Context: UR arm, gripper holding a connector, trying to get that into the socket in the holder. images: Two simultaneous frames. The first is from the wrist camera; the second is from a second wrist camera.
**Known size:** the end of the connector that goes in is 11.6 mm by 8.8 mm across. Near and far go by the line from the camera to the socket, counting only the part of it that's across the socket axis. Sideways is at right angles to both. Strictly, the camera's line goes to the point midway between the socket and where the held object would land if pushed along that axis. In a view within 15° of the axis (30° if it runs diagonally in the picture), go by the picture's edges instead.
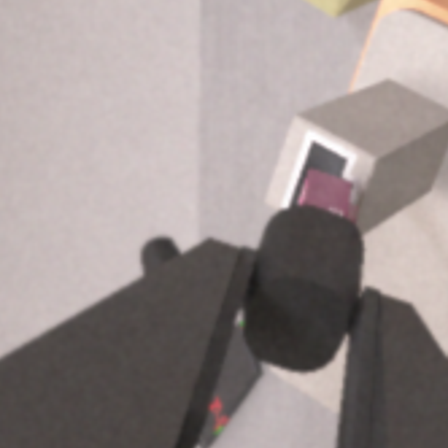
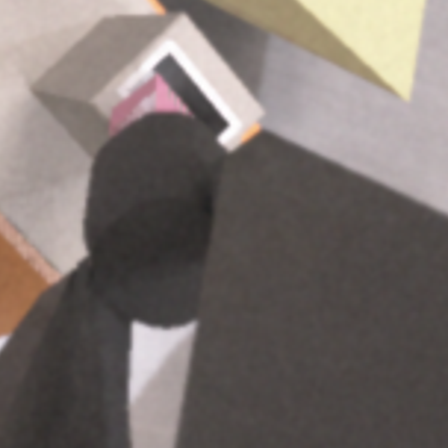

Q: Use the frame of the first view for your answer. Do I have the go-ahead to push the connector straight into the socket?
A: No. Swing the connector's back end 18 deg up in the image and 16 deg away from the camera, pivoting on its tip. Shift the connector 3.7 mm up in the image and 1.5 mm away from the camera. Then slide it straight in.
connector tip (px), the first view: (319, 208)
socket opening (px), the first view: (318, 181)
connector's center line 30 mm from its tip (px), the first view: (298, 308)
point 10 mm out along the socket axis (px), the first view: (286, 198)
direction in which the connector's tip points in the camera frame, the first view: [0.02, -0.26, 0.97]
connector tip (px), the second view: (166, 127)
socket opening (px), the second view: (180, 108)
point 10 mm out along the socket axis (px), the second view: (208, 113)
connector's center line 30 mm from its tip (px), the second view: (165, 245)
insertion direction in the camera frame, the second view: [-0.31, -0.19, 0.93]
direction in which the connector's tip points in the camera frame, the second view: [0.00, -0.47, 0.88]
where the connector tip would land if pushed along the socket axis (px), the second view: (152, 123)
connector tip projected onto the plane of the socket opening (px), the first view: (336, 198)
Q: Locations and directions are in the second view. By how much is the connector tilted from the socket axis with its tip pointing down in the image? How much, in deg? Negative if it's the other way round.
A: -20
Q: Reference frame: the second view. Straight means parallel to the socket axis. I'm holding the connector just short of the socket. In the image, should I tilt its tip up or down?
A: Down
